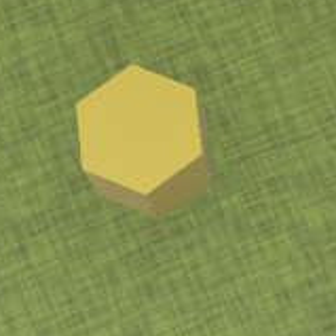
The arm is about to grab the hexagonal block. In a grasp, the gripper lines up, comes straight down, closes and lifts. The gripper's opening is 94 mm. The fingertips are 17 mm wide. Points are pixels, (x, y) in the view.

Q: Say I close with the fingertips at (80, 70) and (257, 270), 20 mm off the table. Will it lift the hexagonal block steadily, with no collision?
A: Yes
